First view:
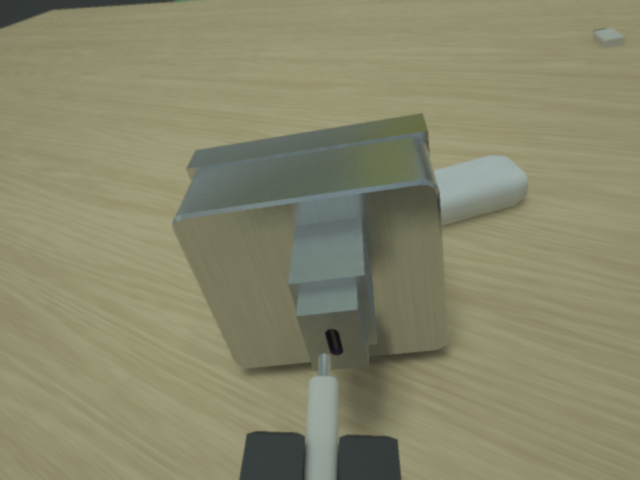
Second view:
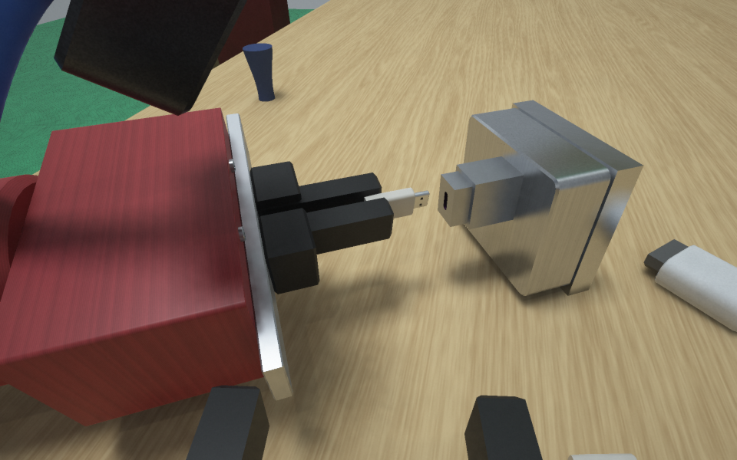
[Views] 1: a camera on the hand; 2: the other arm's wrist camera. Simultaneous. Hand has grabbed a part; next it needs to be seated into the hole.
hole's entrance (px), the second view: (445, 200)
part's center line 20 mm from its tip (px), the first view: (321, 460)
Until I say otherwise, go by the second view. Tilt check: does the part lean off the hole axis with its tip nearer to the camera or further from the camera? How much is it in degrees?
0 degrees
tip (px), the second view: (427, 198)
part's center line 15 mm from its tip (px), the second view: (393, 204)
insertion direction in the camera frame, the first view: [0.03, -0.61, 0.79]
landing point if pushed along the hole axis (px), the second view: (444, 194)
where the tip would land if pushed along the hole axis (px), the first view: (325, 336)
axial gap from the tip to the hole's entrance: 7.8 mm
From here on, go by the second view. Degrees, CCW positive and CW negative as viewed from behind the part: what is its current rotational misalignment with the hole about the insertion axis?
-12°
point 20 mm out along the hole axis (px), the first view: (333, 425)
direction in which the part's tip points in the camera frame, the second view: [0.96, -0.20, 0.21]
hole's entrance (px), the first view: (334, 342)
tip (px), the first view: (324, 365)
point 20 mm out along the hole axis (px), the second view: (401, 209)
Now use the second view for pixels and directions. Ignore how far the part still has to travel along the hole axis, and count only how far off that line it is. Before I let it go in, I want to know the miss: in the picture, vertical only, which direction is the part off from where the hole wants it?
Up
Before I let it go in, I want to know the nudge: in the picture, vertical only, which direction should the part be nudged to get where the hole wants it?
Down
